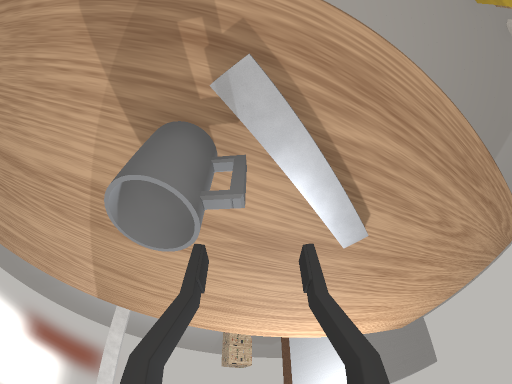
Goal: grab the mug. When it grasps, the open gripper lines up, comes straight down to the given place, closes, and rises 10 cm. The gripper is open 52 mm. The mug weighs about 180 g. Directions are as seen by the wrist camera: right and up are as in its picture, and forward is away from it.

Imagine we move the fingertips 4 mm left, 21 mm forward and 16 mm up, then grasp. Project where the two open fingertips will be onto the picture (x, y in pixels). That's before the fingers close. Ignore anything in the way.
(207, 219) and (288, 219)

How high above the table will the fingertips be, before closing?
80 mm

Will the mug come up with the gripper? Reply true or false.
false

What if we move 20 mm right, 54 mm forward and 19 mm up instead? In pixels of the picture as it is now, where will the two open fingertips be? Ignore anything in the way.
(246, 211) and (311, 211)

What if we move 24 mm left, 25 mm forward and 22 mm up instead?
(180, 208) and (257, 209)

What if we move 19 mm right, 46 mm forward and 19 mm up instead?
(245, 212) and (313, 211)

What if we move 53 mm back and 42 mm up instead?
(168, 165) and (335, 165)
